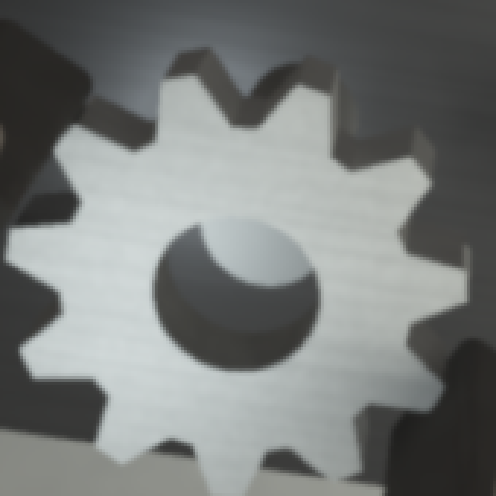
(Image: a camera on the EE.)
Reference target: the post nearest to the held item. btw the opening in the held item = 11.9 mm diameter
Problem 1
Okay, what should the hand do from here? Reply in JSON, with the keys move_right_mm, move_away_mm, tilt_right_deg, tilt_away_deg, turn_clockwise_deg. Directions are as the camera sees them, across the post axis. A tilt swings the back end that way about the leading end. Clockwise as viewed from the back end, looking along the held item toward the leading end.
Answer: {"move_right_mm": 0.6, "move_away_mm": 0.5, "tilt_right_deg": 0, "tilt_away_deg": 0, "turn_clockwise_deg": 0}
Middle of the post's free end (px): (267, 225)
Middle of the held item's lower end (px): (248, 258)
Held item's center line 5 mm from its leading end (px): (240, 283)
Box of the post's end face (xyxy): [201, 163, 332, 285]
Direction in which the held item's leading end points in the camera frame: [0.00, -0.40, 0.92]
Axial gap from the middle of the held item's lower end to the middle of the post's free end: 8.6 mm
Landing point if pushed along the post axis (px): (262, 216)
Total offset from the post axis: 0.8 mm
